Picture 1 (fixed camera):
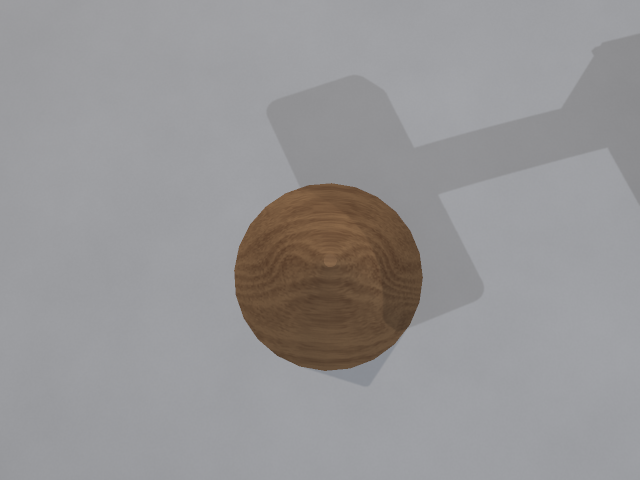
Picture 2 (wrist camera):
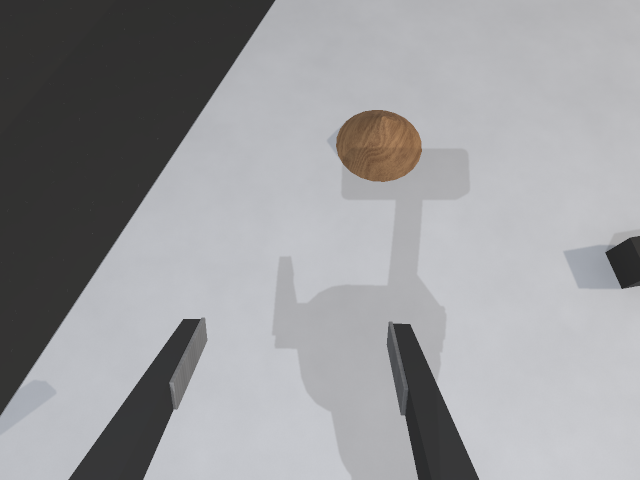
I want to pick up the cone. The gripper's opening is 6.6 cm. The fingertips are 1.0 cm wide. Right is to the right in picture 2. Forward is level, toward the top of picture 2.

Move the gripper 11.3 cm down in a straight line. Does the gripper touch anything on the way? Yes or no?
No
